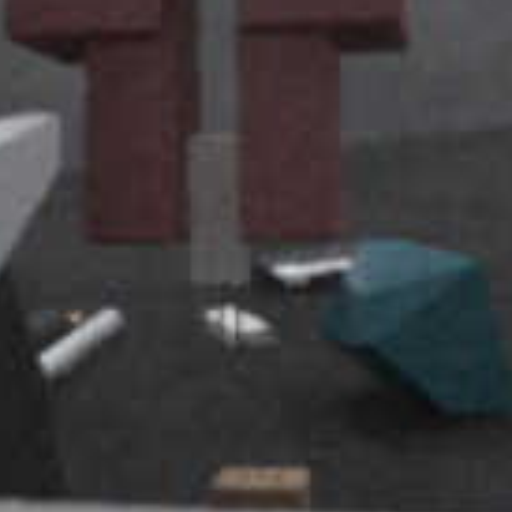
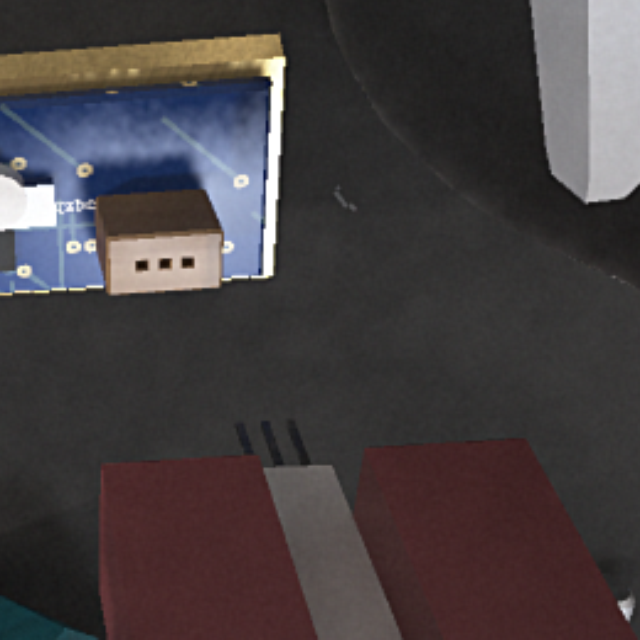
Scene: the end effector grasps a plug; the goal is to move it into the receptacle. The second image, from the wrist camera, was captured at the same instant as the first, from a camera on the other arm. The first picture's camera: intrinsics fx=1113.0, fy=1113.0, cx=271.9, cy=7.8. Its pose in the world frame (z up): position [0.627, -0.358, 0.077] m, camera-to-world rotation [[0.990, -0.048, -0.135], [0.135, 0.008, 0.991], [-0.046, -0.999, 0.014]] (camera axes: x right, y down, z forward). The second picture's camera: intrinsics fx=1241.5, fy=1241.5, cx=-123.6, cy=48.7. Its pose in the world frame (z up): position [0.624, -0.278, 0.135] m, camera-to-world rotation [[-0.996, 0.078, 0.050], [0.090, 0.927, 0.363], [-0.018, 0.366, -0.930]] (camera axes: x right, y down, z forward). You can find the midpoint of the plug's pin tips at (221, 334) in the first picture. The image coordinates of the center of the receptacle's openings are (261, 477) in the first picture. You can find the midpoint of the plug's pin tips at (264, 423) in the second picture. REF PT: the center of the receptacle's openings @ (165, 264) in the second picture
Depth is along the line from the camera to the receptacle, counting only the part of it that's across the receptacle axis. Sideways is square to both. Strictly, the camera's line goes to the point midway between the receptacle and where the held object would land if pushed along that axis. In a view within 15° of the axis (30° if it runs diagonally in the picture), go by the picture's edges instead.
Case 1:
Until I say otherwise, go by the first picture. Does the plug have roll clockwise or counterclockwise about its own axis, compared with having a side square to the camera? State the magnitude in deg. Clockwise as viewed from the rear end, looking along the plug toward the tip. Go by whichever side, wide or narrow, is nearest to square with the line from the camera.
Hard to tell from this view: probably between 24° clockwise and 21° counterclockwise. A closer look or another angle would help.
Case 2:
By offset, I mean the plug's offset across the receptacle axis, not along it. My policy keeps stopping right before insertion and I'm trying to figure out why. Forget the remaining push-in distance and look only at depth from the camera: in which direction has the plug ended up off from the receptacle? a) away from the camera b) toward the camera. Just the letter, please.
a
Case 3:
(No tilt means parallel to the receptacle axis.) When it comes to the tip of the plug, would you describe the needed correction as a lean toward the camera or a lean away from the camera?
Toward
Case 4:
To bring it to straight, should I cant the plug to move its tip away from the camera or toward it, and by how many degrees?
Tip toward the camera, 2°
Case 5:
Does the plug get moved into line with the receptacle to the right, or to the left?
right
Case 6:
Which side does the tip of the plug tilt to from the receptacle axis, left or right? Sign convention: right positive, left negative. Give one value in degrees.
-1
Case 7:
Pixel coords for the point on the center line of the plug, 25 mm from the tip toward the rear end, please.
(219, 167)
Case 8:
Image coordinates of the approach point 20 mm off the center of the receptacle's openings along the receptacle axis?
(256, 333)
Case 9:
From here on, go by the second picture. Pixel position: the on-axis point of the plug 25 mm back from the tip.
(336, 627)
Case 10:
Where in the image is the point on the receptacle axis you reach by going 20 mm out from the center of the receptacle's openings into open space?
(205, 383)
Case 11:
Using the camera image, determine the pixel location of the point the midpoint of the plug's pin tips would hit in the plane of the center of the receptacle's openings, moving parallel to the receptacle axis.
(221, 310)
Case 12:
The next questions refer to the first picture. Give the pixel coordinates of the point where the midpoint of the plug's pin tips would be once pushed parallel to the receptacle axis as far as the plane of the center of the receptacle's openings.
(225, 461)
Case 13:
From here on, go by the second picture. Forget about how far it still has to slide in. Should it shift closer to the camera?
Yes
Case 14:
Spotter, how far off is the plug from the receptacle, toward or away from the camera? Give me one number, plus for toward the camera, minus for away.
-8.7 mm
